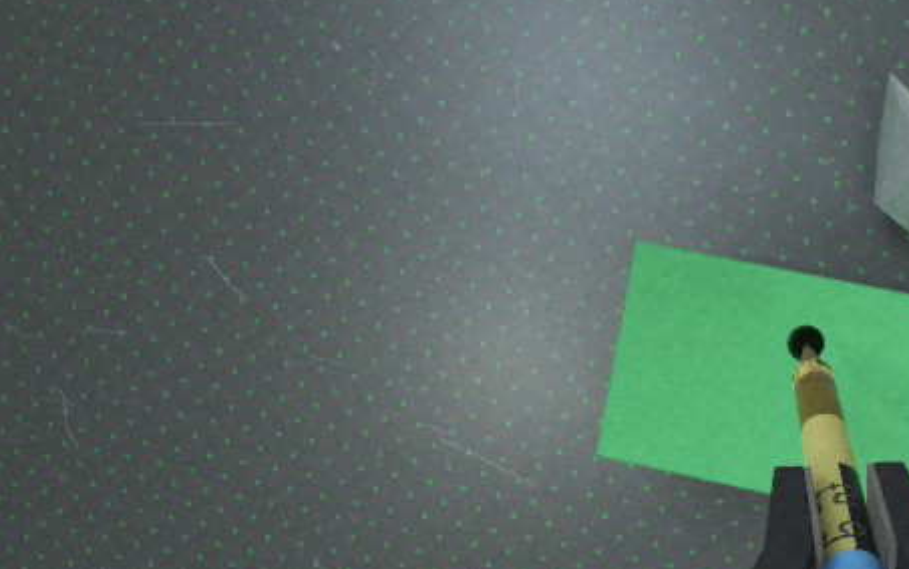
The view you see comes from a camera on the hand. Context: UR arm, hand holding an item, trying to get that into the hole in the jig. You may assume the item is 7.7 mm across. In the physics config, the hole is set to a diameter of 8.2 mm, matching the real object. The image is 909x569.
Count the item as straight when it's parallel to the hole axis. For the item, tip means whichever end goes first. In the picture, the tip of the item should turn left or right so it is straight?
right
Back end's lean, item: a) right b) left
a
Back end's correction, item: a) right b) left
b
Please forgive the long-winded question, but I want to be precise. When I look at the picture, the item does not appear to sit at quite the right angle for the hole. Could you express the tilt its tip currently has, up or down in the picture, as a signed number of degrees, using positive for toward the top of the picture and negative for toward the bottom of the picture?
+20°
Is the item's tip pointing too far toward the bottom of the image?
No
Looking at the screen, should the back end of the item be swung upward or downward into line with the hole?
upward
